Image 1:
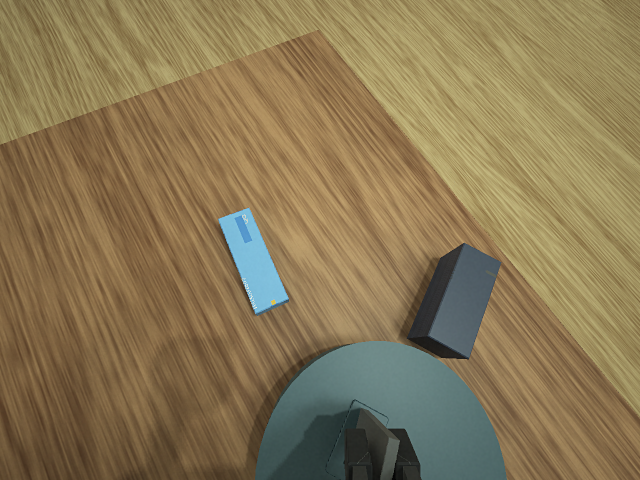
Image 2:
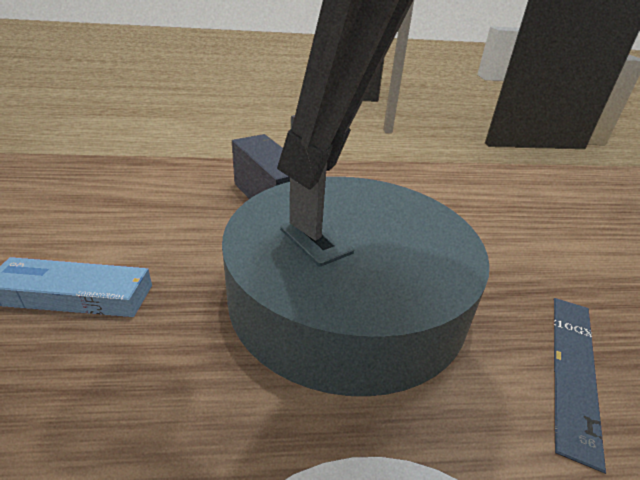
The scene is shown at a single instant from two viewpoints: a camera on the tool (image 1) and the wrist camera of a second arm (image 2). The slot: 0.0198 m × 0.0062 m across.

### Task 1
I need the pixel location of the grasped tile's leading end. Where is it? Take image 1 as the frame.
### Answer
[360, 428]
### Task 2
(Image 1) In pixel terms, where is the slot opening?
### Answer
[358, 444]
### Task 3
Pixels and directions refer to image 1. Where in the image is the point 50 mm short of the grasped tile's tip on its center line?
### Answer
[387, 468]
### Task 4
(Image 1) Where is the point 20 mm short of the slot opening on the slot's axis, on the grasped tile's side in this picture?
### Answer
[367, 458]
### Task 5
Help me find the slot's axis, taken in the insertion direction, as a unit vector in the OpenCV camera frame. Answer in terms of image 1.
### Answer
[-0.10, 0.33, 0.94]
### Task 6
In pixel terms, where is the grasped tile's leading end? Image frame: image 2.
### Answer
[305, 230]
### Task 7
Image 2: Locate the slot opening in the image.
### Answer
[316, 236]
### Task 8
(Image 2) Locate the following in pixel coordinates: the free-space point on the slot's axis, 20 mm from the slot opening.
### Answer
[318, 197]
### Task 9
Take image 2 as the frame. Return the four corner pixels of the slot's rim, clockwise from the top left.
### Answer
[298, 227], [309, 223], [335, 245], [323, 250]
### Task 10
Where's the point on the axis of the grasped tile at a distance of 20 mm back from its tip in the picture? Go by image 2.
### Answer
[306, 192]
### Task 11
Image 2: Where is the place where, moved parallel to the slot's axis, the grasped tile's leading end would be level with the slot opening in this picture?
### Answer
[305, 230]
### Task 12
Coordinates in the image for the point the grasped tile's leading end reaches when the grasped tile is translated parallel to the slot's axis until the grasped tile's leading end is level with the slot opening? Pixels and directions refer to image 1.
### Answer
[359, 428]
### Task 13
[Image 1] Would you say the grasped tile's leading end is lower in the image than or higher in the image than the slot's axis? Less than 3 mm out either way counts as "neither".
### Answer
higher
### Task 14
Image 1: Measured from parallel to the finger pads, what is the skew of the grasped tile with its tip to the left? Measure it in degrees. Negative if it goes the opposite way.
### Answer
5
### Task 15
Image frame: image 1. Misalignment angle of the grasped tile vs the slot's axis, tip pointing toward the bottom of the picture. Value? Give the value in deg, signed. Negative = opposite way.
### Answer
-1
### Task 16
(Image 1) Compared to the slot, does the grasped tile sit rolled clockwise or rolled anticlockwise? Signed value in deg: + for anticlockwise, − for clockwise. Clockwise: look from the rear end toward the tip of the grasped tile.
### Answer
9
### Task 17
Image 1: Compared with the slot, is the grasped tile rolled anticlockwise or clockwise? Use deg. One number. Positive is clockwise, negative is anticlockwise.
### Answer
-9
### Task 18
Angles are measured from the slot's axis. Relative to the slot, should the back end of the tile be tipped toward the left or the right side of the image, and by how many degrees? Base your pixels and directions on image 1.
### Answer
Toward the right side, 2 degrees
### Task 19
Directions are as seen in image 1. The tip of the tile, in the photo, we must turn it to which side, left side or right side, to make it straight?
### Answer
left
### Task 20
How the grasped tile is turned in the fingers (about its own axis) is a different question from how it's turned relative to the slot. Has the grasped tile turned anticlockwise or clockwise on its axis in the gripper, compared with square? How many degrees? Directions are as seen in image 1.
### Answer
clockwise, 17°
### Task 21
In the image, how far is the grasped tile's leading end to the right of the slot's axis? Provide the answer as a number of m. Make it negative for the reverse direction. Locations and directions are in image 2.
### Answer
-0.0051
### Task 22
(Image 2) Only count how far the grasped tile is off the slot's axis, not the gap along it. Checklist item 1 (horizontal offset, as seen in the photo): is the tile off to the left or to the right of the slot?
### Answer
Left
